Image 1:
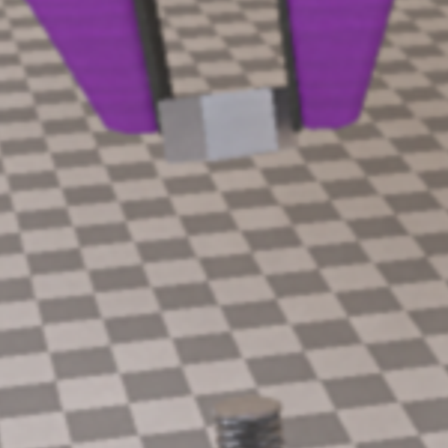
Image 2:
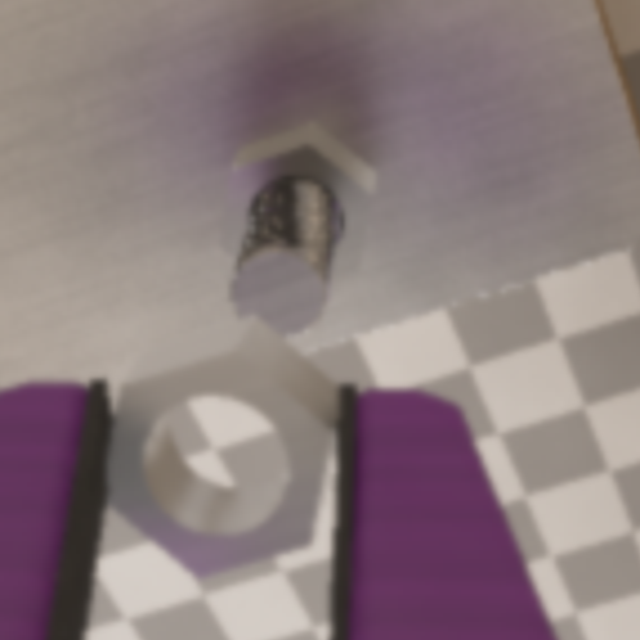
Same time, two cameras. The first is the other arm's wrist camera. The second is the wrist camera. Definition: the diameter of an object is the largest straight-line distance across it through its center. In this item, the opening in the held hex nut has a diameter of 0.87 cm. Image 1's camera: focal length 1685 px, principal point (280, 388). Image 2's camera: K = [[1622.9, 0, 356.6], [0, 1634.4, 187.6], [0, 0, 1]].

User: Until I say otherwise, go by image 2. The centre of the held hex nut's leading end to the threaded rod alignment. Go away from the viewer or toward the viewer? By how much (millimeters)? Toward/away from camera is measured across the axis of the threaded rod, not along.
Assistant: 2.6 mm away
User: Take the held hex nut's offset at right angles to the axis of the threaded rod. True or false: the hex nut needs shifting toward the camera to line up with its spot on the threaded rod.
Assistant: False
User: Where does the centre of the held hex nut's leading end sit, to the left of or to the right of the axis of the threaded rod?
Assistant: Left
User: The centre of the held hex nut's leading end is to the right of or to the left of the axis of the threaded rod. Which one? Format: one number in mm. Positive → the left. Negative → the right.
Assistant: 0.7
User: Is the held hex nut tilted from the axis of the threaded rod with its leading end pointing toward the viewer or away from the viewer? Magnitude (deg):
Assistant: 4.2° away
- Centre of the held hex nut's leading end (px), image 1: (233, 156)
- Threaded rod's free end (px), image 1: (247, 405)
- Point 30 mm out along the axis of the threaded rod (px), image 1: (227, 135)
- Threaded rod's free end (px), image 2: (278, 295)
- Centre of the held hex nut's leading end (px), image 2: (237, 423)
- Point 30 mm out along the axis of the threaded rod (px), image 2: (233, 483)
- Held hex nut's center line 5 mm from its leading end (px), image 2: (221, 454)
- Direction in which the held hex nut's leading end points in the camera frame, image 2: [0.12, -0.23, 0.97]
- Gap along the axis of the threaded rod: 27.3 mm
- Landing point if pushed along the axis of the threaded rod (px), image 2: (277, 263)
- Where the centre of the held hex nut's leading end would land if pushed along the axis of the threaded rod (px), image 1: (250, 398)
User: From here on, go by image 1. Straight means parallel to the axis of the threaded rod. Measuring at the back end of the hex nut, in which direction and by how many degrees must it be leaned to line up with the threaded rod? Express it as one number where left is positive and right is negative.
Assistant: -3.0°
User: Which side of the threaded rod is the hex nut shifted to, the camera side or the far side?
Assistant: The far side, 2.7 mm.
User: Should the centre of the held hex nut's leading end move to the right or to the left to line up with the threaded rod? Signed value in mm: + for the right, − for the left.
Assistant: -0.5
